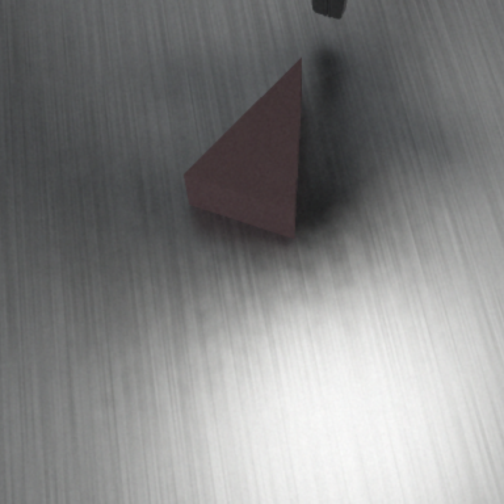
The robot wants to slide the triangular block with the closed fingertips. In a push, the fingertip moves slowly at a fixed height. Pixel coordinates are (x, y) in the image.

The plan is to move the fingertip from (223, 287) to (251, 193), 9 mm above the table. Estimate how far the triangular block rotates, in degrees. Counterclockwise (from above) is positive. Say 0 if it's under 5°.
0
